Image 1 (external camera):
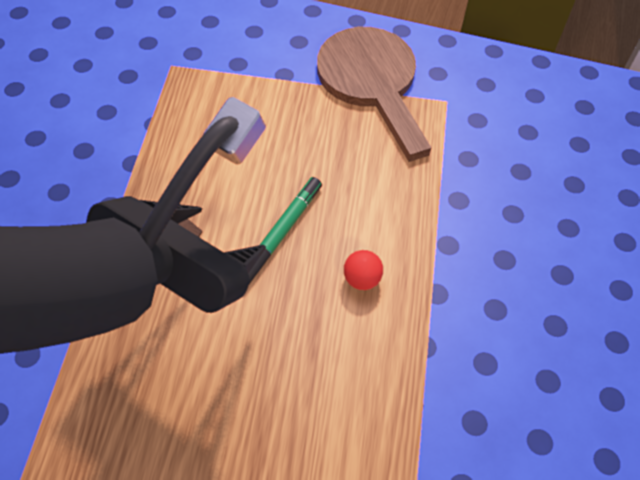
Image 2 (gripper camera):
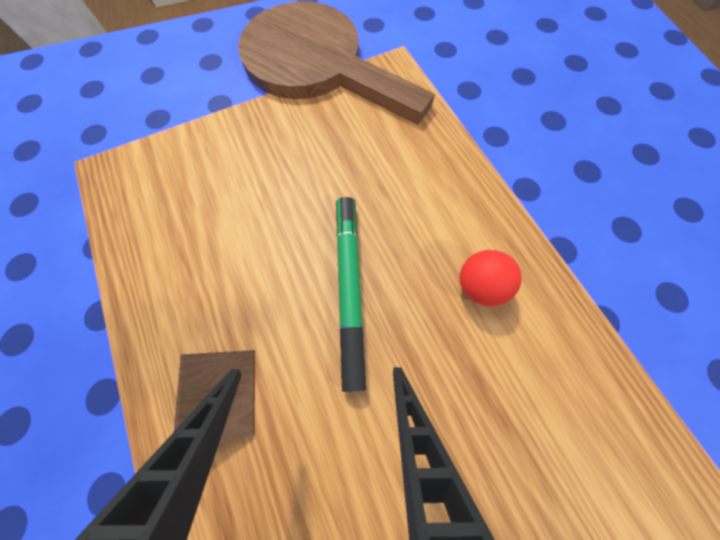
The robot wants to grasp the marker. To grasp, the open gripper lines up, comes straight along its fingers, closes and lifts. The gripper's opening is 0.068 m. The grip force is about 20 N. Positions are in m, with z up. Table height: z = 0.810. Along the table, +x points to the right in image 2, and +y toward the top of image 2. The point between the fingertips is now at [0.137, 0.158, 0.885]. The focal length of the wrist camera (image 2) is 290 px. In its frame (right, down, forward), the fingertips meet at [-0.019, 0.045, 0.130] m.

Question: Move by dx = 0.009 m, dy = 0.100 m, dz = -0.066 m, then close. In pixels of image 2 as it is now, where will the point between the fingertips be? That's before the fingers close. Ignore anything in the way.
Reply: [346, 232]

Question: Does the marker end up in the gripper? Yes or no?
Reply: Yes

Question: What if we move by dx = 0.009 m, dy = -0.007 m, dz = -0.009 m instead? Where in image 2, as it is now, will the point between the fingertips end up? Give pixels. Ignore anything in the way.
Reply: [337, 386]

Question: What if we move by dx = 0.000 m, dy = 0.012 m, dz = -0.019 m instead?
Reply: [323, 346]
